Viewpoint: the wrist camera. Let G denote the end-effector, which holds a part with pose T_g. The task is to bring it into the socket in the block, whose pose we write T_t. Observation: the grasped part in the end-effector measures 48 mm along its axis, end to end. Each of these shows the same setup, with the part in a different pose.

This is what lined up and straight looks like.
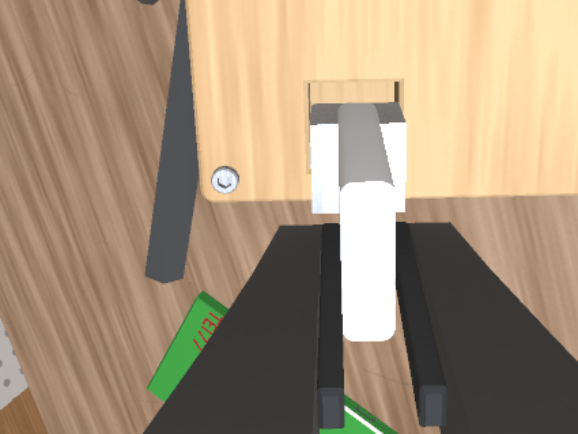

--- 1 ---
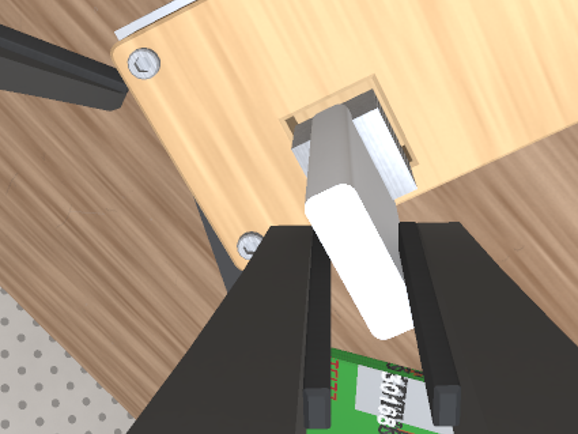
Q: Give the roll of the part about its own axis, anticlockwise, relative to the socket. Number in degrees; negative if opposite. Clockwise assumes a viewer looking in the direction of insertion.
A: 0
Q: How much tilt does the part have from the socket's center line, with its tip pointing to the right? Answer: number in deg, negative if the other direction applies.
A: 0
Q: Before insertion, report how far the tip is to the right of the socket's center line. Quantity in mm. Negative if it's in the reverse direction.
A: 0.6
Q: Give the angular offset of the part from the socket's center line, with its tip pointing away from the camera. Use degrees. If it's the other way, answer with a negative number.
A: 0

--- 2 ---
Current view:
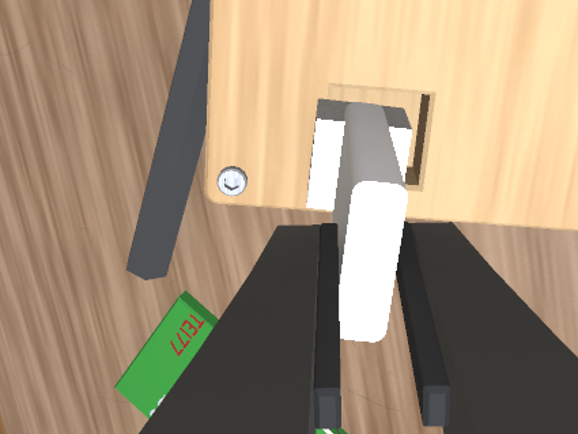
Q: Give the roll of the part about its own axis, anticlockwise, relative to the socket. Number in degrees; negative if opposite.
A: -2
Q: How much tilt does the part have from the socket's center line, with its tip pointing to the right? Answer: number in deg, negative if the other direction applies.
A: 0
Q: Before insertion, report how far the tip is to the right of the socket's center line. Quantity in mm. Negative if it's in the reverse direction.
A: -4.1
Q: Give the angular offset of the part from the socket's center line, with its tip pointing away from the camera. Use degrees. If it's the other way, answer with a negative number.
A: 0

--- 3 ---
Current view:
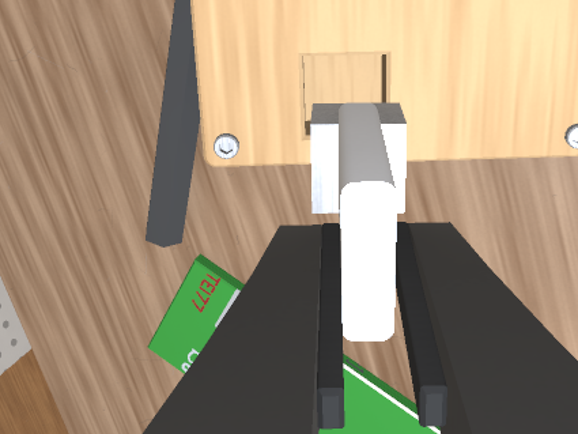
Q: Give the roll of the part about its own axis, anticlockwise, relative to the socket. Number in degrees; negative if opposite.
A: -1
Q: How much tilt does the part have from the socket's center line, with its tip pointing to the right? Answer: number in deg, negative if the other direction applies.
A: 1
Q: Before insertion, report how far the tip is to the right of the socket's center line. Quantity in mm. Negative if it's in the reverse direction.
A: 0.5
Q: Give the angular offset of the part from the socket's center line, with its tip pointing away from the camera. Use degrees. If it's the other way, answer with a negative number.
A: 2

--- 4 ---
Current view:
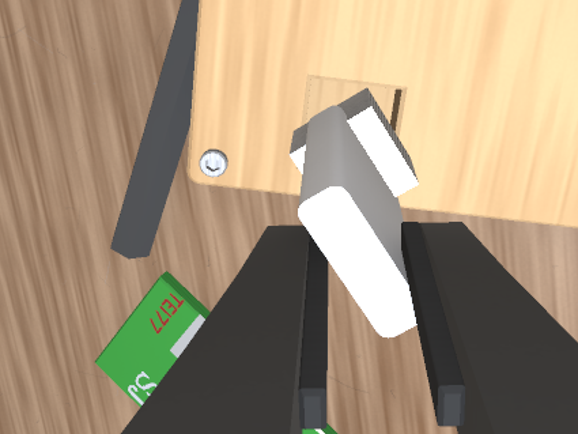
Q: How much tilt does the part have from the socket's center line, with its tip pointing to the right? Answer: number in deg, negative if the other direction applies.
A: 0
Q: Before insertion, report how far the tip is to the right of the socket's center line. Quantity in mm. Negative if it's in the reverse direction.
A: 0.1
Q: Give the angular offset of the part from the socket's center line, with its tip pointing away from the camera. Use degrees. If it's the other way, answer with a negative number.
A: 0

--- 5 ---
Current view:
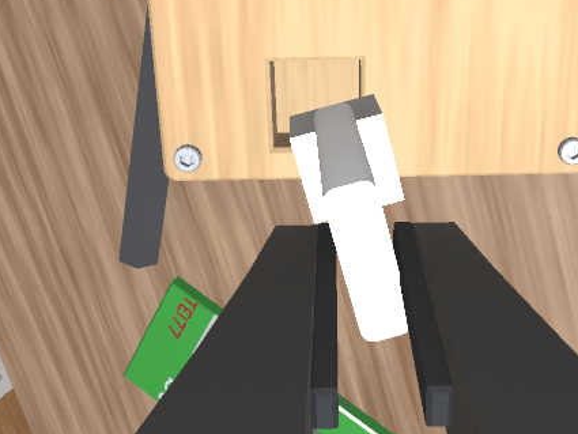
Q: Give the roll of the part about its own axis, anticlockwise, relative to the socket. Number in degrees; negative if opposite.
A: 14
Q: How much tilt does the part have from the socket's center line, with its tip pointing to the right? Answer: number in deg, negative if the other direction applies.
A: -3
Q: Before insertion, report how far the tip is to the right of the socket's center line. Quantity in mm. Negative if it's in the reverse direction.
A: 5.2
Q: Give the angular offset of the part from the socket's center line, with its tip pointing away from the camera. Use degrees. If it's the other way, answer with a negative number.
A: 0

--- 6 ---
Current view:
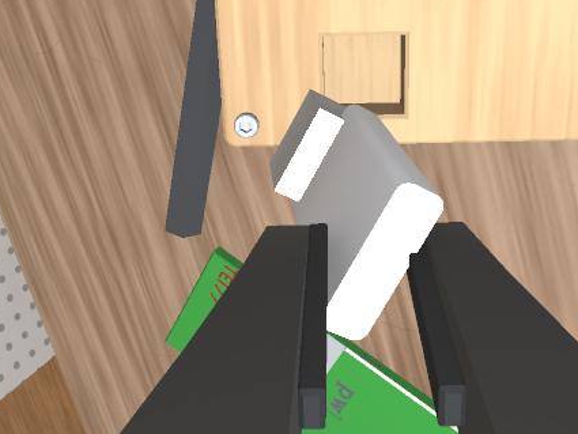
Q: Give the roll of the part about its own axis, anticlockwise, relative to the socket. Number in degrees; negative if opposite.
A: -30
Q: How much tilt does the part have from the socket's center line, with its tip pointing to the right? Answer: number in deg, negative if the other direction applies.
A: -9
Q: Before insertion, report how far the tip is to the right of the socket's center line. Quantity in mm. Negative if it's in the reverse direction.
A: -8.2
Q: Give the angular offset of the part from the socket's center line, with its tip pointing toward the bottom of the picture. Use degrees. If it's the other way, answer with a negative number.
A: 0
